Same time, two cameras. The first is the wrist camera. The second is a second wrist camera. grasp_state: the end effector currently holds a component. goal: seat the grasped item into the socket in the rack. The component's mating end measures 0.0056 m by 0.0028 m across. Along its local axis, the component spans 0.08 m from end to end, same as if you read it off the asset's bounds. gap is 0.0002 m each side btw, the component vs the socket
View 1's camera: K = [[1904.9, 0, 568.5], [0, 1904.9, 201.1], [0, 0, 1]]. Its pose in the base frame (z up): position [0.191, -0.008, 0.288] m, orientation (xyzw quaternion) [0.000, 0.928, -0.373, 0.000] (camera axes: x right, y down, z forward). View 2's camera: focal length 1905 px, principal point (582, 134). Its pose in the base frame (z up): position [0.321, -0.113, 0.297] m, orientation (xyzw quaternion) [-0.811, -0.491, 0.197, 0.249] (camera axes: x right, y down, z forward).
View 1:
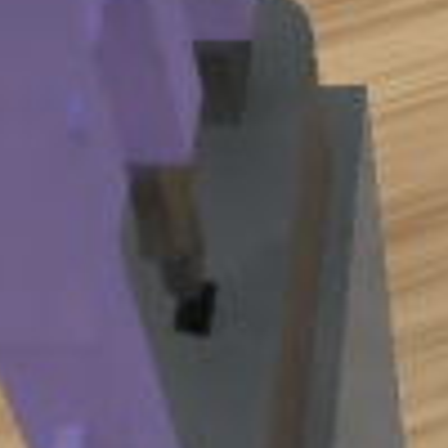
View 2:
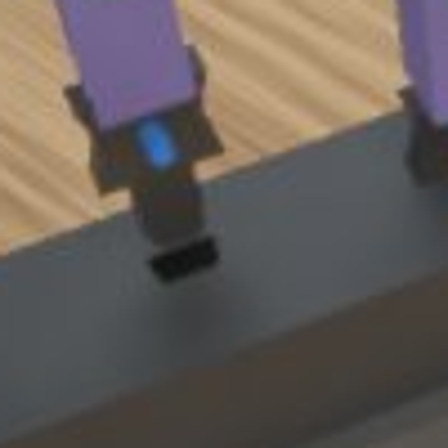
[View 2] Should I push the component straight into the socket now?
Yes. It's lined up and straight, so push it straight in.
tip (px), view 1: (188, 281)
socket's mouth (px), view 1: (195, 307)
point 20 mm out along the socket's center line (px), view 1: (155, 155)
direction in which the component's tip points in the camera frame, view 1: [0.00, 0.63, 0.78]
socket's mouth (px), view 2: (185, 260)
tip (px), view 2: (178, 233)
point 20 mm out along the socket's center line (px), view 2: (143, 108)
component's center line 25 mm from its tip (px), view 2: (121, 30)
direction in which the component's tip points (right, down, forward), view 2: [0.00, 0.63, 0.78]
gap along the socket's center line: 4 mm
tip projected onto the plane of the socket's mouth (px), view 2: (185, 260)
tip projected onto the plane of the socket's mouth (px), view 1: (195, 307)
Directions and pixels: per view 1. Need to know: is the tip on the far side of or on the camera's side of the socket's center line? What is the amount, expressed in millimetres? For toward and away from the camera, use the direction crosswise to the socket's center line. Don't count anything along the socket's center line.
0 mm
